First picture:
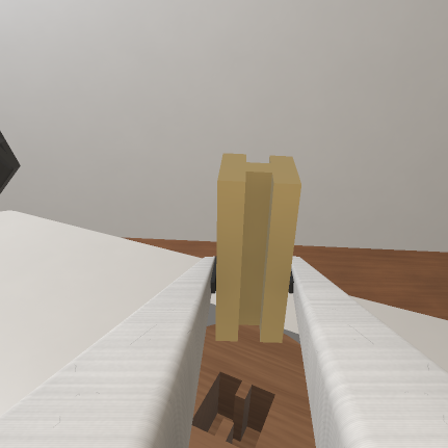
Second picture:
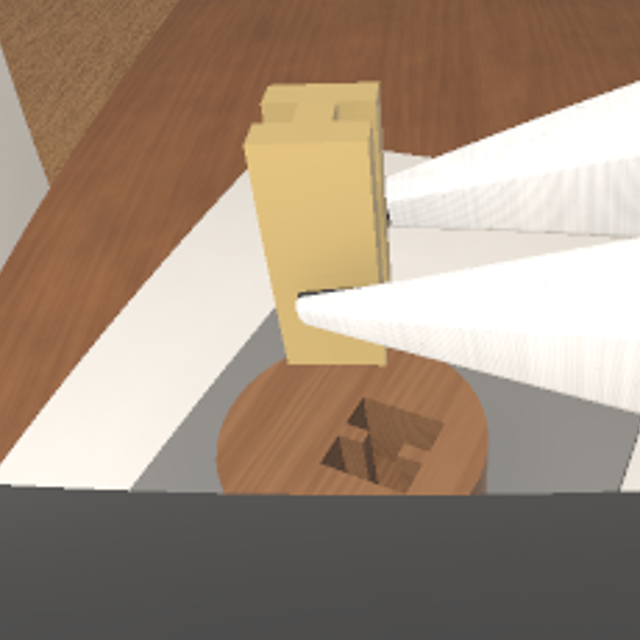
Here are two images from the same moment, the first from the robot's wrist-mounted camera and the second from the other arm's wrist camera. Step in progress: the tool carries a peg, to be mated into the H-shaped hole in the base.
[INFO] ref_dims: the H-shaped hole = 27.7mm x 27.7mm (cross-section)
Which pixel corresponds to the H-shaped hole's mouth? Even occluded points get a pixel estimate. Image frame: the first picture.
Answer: (234, 408)
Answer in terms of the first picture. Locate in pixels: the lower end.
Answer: (248, 317)
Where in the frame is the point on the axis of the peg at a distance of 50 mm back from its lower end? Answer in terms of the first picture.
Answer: (256, 204)
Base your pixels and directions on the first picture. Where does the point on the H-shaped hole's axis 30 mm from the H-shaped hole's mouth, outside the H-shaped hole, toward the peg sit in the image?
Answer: (239, 357)
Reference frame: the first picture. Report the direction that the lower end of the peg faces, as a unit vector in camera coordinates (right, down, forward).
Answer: [-0.06, 0.90, 0.44]
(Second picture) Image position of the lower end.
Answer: (342, 329)
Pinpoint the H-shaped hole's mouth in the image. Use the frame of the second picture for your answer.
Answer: (383, 443)
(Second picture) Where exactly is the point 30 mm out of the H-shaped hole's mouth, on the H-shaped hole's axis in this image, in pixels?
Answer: (373, 374)
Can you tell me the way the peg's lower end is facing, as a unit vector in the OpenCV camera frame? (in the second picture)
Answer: [0.00, 0.67, 0.75]
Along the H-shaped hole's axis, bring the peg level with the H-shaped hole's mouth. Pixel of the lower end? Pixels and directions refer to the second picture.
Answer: (360, 436)
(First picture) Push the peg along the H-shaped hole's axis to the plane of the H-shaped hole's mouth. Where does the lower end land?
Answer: (241, 393)
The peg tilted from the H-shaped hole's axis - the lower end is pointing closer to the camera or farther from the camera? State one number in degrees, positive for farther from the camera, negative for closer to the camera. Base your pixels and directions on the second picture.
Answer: 2
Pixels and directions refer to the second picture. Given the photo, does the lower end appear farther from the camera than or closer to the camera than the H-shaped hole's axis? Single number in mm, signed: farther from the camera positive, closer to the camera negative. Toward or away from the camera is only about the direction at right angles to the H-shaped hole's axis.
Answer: 4.0
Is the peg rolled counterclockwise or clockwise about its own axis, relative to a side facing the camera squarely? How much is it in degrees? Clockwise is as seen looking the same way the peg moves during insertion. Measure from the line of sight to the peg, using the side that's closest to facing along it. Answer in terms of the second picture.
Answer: Clockwise, 12 deg
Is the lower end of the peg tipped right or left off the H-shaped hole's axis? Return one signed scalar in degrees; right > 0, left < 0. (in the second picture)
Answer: -1
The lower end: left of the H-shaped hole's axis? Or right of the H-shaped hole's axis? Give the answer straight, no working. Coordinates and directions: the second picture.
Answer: Left
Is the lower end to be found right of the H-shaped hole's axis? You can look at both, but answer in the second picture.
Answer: No
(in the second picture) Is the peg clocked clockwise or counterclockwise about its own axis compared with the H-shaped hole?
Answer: Counterclockwise
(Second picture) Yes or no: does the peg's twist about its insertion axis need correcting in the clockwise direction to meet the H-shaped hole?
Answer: Yes
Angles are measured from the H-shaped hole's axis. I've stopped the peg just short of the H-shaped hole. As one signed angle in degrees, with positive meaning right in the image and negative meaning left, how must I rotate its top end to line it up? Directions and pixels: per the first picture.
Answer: 2°
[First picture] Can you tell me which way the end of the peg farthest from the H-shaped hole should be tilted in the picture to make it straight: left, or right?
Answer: Right
